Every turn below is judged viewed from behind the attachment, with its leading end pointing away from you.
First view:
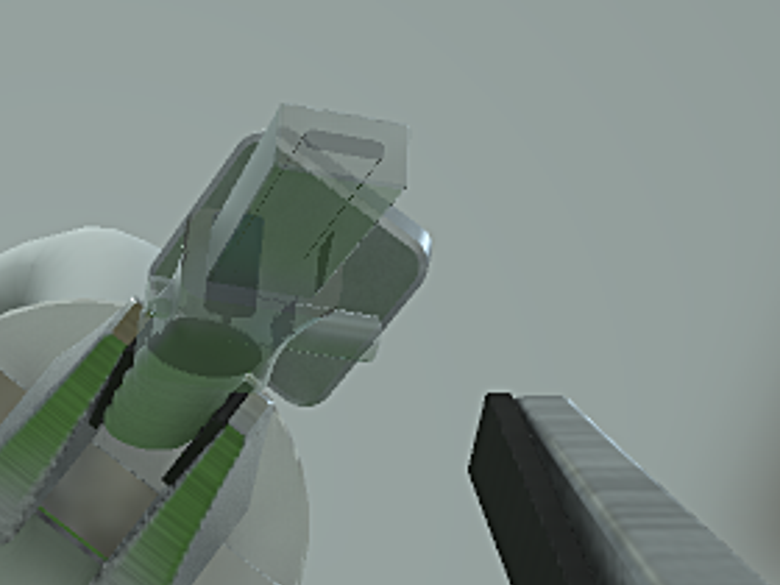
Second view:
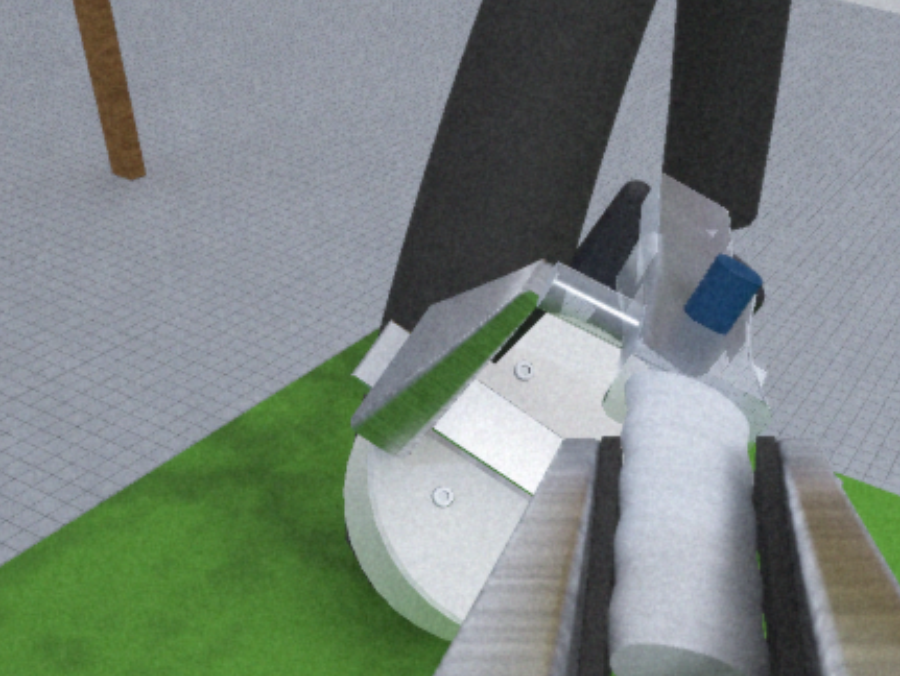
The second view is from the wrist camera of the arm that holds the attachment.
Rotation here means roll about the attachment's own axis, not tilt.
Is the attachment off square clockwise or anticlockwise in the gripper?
clockwise
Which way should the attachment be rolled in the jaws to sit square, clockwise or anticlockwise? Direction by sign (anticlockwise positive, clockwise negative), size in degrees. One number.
+30.3
